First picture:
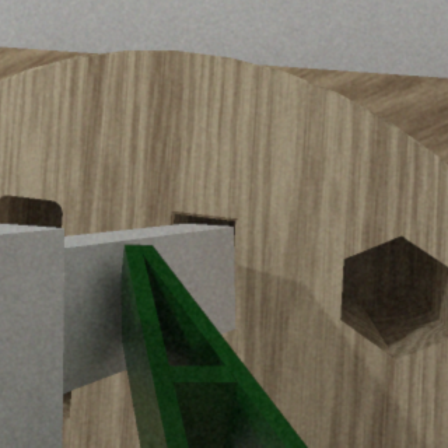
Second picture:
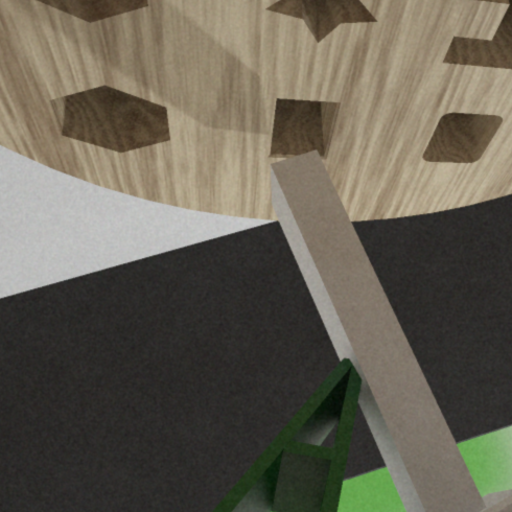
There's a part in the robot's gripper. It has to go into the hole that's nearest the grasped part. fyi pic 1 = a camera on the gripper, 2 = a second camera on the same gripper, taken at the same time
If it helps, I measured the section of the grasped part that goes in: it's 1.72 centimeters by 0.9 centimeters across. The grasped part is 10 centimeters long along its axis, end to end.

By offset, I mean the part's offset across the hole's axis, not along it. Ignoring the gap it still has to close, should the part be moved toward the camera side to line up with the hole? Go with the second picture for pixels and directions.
Yes
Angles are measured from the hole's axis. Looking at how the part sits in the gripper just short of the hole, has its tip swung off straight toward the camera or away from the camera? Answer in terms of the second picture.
Its tip has swung 3° toward the camera.
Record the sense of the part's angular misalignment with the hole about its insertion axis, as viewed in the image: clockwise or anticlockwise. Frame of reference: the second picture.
anticlockwise
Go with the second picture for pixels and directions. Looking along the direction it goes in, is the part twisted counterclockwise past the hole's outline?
Yes.
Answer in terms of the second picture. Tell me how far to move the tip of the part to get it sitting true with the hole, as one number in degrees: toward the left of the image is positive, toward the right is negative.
-19°
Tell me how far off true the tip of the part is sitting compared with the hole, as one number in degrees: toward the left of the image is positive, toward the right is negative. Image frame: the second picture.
19°
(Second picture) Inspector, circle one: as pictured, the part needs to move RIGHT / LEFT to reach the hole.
Right
